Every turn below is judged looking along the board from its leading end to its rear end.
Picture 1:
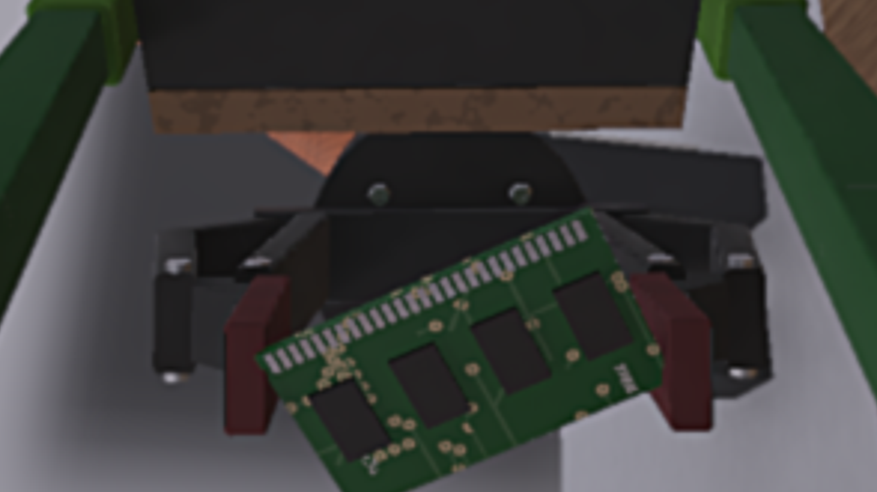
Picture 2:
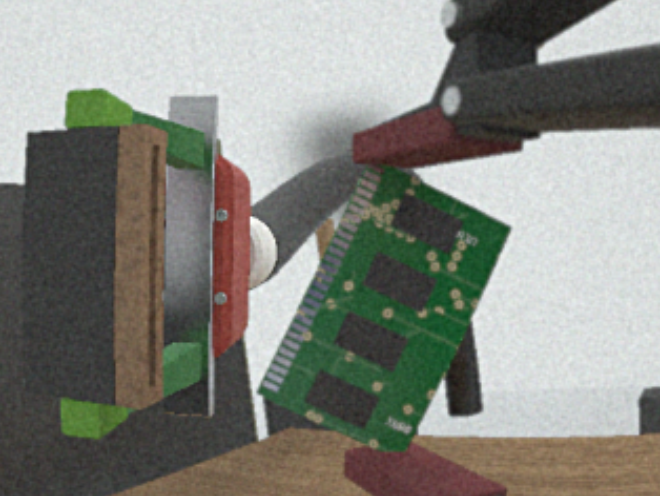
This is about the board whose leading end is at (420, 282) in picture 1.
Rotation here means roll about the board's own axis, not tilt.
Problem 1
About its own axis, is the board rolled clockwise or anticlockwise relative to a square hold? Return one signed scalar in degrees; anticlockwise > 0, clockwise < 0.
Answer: 4
